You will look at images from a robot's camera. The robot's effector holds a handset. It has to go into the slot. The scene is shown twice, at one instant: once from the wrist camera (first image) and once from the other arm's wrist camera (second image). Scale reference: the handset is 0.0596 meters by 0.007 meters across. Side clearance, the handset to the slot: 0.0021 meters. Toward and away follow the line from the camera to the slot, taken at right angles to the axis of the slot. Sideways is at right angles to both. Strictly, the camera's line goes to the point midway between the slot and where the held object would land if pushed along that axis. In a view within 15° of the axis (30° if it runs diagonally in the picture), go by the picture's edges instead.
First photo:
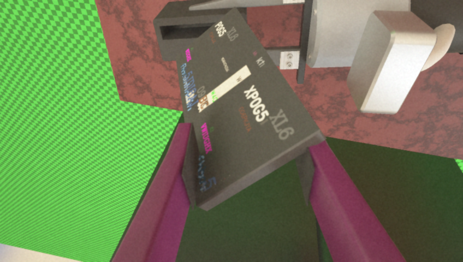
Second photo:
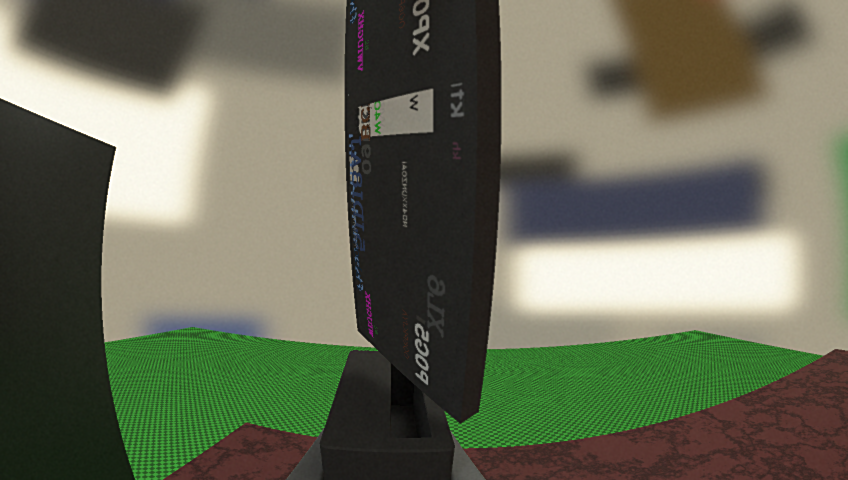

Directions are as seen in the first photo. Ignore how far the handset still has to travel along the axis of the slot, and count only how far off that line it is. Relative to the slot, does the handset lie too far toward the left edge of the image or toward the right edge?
It lies too far toward the right edge.
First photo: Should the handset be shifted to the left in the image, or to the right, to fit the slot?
It should be shifted to the left.
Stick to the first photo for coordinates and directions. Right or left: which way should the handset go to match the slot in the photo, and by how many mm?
Left, 6.6 mm
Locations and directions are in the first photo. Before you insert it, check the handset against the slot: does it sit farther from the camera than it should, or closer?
Closer
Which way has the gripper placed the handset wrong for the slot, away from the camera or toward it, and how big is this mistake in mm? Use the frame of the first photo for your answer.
Toward the camera, 3.1 mm.
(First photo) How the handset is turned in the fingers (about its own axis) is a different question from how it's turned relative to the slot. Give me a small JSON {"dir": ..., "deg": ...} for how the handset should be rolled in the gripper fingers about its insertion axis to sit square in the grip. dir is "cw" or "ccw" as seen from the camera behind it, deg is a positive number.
{"dir": "cw", "deg": 31.4}
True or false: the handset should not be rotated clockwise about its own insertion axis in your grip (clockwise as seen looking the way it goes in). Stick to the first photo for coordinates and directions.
False
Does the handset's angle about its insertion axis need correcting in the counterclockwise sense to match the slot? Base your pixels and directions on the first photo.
No.
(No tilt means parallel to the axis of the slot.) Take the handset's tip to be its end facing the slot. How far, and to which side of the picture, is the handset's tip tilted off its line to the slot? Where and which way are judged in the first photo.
15.0° to the left
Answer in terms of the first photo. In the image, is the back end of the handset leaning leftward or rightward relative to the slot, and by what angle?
Rightward, 15.0°
